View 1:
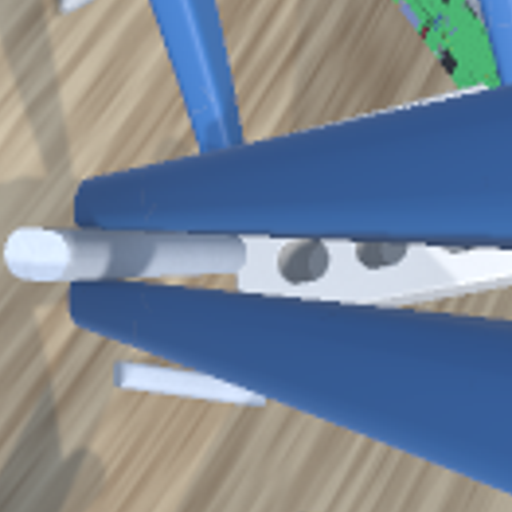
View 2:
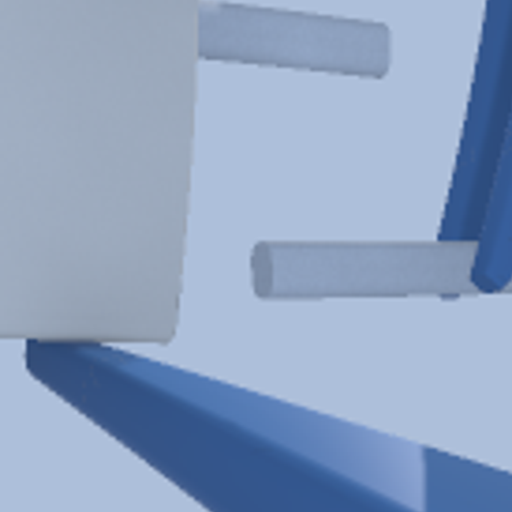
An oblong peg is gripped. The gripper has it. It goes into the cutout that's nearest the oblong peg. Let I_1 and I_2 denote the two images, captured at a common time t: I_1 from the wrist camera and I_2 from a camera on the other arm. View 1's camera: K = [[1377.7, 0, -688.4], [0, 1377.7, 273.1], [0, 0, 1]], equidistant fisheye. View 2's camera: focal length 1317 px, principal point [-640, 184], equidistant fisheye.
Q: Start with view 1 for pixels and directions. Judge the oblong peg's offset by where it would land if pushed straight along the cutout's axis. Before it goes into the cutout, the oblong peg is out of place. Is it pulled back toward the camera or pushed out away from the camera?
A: Pushed out

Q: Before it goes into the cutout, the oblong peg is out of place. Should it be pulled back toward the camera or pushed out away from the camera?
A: Pulled back

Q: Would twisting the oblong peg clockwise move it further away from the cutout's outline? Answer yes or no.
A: Yes

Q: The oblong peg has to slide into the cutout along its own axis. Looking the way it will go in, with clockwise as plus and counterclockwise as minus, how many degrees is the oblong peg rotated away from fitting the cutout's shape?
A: +16°

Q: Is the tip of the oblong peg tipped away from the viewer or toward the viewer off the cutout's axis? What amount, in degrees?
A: Away, 2°

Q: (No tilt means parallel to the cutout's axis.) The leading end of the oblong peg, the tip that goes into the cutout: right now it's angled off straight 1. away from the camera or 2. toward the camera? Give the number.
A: 1
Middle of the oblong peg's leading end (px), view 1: [222, 252]
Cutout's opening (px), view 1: [302, 260]
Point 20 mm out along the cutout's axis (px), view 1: [261, 257]
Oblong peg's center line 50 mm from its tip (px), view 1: [82, 254]
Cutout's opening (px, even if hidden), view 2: [119, 228]
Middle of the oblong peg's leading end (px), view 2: [261, 270]
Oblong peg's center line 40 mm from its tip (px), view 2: [453, 268]
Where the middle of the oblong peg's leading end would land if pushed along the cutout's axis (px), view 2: [120, 263]
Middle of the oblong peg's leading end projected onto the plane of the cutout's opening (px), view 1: [275, 256]
